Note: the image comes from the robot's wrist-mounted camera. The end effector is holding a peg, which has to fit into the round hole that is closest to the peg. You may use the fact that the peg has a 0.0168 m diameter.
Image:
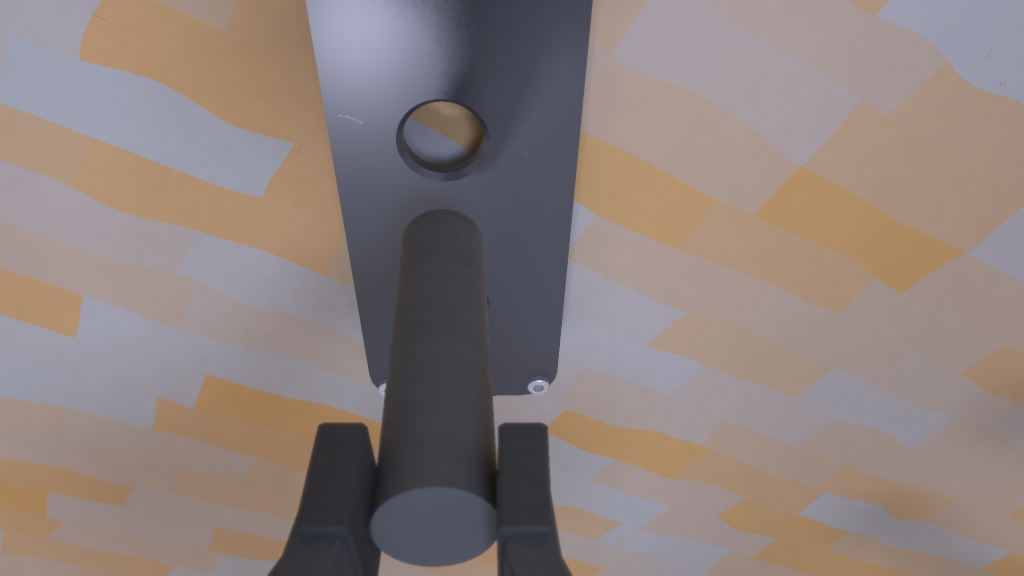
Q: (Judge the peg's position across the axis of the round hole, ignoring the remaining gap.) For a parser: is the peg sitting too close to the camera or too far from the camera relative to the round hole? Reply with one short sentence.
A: It is too far from the camera.
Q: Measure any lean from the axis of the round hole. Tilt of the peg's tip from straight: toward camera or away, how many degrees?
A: Away, 6°
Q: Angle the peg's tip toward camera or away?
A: toward
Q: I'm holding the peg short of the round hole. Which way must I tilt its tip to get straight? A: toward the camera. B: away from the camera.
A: A
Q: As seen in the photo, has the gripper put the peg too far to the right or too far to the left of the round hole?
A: It has put it too far to the right.
